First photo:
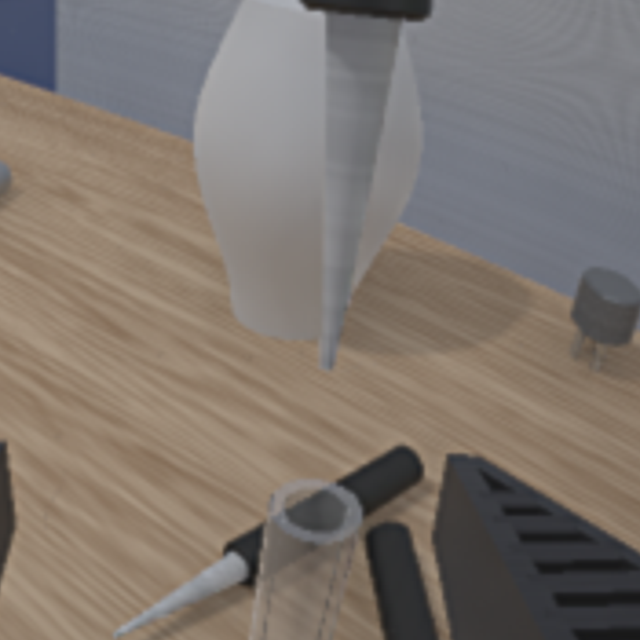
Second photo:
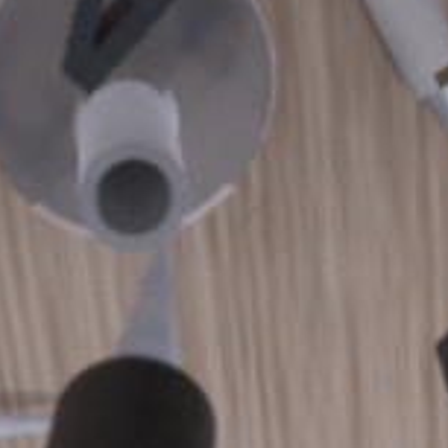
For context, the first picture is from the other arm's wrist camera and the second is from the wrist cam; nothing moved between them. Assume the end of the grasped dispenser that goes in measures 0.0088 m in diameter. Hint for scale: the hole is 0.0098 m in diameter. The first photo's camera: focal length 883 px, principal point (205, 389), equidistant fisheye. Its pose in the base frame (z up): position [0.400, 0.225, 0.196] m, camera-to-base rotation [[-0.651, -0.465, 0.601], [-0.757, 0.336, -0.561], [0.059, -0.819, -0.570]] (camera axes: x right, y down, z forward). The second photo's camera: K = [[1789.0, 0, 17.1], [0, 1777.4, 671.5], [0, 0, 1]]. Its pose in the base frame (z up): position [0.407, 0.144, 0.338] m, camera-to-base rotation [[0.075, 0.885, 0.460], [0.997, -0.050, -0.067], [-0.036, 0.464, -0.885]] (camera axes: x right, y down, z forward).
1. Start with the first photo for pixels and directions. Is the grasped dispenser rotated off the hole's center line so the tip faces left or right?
right

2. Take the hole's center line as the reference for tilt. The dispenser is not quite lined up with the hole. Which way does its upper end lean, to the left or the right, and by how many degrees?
To the left, 2°

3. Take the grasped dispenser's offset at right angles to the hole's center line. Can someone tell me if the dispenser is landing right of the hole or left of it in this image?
It's landing left of it.

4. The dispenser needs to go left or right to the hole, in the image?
Right

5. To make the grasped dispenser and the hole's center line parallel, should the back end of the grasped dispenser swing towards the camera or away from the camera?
towards

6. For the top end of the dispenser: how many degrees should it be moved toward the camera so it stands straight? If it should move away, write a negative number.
+8°

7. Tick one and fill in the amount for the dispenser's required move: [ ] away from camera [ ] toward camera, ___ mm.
Away from camera, 2 mm

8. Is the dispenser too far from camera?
No

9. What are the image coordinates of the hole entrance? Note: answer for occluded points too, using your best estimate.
(315, 509)

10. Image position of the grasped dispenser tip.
(326, 367)

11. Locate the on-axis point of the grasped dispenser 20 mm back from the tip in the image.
(344, 217)

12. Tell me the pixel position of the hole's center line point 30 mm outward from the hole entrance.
(346, 336)

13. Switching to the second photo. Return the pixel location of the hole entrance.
(133, 197)

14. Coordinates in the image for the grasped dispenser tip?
(161, 250)

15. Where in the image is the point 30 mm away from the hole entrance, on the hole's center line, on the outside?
(138, 258)

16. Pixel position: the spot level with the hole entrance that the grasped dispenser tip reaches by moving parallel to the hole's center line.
(154, 198)

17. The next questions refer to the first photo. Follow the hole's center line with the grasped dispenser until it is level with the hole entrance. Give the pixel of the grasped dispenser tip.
(301, 515)

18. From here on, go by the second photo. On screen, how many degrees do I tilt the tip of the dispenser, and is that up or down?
7°, down

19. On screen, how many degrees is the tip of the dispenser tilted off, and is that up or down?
7°, up

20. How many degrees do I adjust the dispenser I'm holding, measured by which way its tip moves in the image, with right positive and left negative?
-5°
